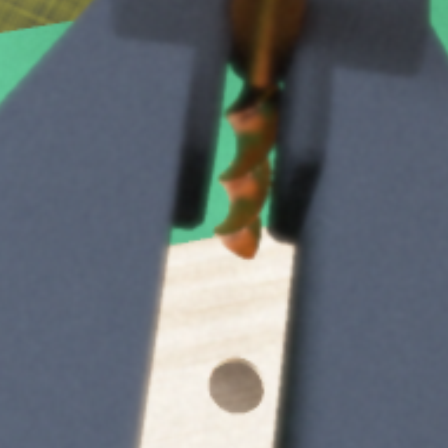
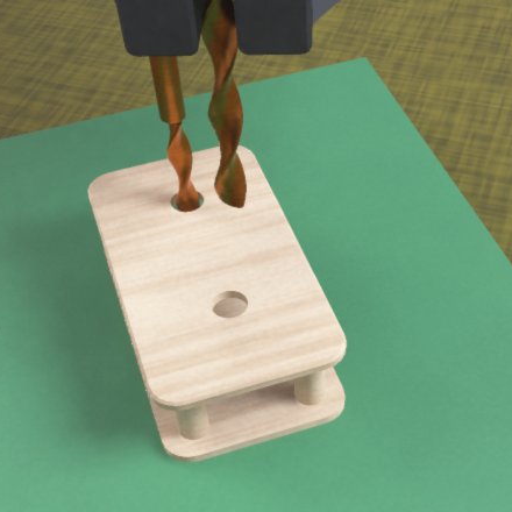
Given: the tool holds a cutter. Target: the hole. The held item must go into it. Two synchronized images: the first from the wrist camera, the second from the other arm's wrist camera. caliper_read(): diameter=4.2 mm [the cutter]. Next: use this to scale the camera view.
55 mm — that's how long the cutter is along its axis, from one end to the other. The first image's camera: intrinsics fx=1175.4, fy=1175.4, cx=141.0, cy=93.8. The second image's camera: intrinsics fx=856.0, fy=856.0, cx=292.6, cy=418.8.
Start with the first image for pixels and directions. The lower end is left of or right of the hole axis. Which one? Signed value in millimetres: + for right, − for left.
-3.8

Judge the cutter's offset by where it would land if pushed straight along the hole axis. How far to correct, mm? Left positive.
-3.8 mm

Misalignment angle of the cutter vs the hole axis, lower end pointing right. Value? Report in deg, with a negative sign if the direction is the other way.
2.3

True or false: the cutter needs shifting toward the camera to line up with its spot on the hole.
True

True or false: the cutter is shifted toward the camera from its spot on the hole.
False

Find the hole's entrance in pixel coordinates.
(236,385)

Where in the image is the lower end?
(235,242)

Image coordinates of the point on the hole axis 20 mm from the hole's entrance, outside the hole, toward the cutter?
(257,324)

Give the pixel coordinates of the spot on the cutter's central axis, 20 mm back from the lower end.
(250,135)

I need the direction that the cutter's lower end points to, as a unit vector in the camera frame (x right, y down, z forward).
[0.02, 0.49, 0.87]

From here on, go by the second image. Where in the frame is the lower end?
(231,200)

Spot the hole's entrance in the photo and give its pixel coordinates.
(229,304)

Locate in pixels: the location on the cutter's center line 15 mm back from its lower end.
(224,97)

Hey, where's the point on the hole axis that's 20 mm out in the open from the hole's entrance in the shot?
(215,203)

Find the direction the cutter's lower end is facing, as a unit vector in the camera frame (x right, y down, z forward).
[-0.01, 0.58, 0.81]

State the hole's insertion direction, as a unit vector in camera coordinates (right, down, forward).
[0.03, 0.58, 0.81]

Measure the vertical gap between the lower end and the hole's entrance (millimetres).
24.9

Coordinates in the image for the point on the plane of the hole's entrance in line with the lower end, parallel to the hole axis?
(246,329)

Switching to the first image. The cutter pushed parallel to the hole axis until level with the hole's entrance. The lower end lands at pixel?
(214,331)

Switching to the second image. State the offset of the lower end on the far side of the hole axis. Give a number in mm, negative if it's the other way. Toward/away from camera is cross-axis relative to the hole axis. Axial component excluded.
-5.7

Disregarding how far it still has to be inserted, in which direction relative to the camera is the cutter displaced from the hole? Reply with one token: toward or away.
toward

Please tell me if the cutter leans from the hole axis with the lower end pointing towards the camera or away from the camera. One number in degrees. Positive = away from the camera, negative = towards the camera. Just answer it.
0.5

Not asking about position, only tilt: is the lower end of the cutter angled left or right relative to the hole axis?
Left
